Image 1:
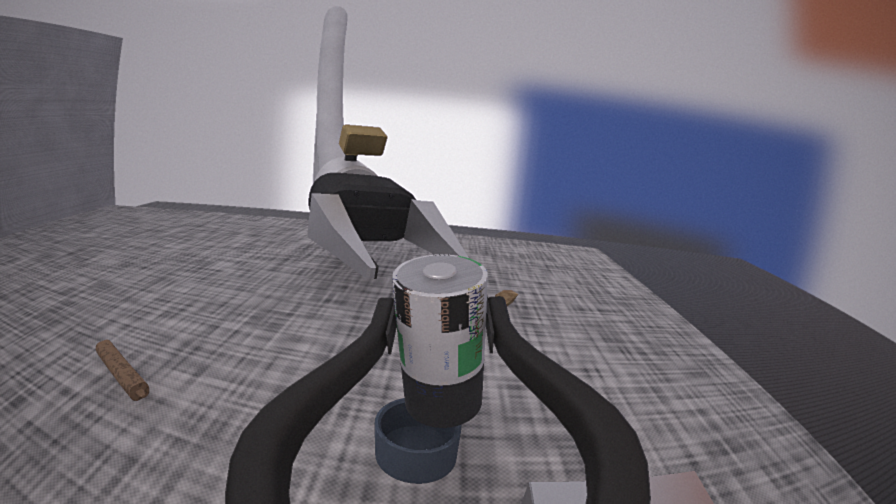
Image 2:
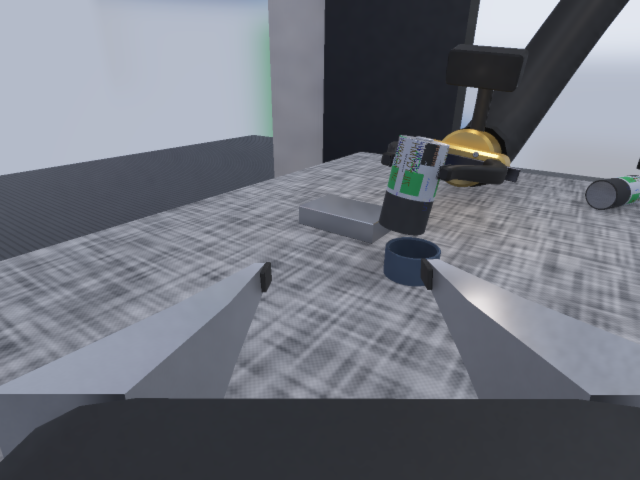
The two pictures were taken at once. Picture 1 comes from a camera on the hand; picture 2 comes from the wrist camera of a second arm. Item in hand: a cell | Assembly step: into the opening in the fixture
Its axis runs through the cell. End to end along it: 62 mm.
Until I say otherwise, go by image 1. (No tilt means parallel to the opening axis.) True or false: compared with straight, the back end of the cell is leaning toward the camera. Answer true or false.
true

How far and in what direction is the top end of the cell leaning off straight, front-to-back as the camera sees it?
7.5° toward the camera

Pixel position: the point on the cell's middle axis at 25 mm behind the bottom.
(442, 355)

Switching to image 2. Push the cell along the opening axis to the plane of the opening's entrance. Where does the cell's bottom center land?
(399, 244)

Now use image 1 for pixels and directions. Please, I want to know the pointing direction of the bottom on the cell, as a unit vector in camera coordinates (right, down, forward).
[0.01, 0.92, 0.39]

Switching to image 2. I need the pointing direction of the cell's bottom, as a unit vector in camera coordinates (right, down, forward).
[-0.17, 0.92, 0.35]

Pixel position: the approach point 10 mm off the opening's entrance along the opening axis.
(414, 234)

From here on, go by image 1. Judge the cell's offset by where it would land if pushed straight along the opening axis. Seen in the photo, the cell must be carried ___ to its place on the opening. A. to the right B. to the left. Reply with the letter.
B

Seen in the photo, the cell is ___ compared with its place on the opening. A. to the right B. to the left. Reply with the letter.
A

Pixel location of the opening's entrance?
(418, 422)

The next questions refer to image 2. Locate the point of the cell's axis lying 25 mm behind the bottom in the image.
(410, 193)

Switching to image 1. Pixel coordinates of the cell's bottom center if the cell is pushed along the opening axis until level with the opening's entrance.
(440, 423)

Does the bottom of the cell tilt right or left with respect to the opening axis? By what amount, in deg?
6.1° right

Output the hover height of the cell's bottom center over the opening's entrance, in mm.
13.6

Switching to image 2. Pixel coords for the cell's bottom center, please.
(401, 226)

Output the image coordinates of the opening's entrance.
(412, 247)

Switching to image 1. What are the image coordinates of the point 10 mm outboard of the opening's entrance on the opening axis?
(419, 405)

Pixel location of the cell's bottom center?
(443, 400)

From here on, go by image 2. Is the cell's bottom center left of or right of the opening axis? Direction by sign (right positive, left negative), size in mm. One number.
-9.6

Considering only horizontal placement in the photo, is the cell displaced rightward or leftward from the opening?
It's displaced leftward.
